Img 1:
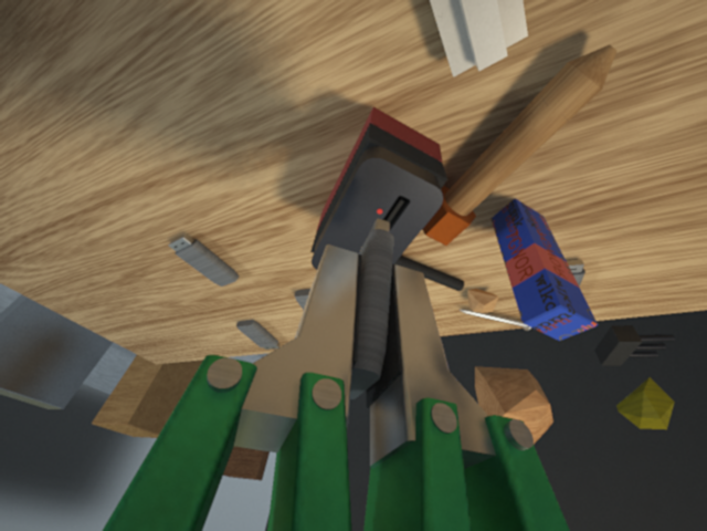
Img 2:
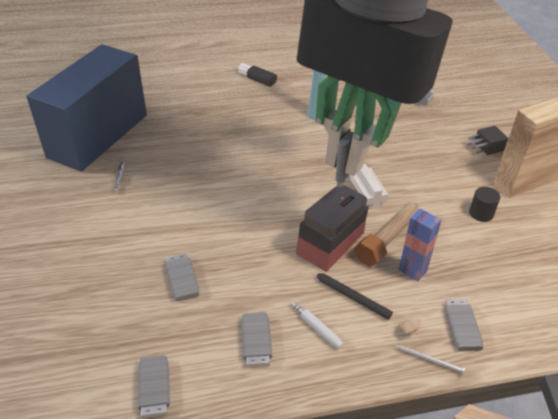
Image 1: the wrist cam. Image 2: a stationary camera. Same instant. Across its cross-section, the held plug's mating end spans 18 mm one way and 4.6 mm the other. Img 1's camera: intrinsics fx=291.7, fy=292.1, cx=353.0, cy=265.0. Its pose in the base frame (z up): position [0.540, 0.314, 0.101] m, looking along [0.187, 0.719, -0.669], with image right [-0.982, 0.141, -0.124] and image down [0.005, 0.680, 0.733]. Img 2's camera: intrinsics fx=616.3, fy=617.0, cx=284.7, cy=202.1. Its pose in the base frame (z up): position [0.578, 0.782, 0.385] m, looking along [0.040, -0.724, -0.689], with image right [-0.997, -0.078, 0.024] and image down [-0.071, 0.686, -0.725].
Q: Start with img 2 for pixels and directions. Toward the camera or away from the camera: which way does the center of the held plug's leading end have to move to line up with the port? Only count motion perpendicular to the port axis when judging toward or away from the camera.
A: Toward
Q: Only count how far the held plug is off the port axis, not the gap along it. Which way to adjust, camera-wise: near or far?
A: Near.
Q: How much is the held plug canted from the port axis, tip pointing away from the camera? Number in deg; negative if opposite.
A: 5.2
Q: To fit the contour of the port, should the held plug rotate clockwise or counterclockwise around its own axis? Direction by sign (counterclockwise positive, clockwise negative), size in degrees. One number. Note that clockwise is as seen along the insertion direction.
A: -6.5
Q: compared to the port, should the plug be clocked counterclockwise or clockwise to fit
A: clockwise
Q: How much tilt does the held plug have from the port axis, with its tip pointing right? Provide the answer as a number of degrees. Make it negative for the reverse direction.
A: 3.5
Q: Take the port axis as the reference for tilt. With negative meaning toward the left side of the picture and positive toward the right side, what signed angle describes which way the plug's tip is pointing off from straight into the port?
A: +3.5°
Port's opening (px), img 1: (392, 216)
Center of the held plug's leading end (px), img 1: (373, 239)
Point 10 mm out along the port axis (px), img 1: (392, 232)
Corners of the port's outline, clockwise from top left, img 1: (399, 194), (411, 200), (385, 236), (374, 231)
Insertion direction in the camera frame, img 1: [0.08, -0.68, 0.73]
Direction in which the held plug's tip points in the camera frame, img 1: [0.14, -0.74, 0.66]
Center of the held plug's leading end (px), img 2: (343, 181)
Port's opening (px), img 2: (347, 201)
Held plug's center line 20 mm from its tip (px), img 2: (344, 163)
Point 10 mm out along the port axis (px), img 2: (349, 192)
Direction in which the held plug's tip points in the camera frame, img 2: [0.00, 0.72, 0.69]
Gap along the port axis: 19 mm
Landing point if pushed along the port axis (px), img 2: (340, 197)
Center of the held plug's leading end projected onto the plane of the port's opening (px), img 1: (375, 209)
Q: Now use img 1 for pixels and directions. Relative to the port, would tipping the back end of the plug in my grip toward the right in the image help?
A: Yes
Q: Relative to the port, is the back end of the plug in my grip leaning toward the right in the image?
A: No
